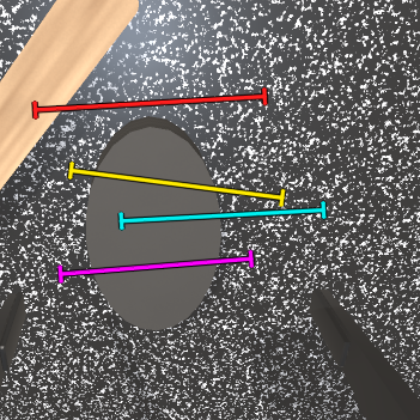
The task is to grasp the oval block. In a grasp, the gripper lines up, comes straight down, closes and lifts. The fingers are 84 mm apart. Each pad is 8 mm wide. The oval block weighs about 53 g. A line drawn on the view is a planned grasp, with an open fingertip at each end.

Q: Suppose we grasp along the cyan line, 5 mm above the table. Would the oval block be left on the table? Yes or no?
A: Yes
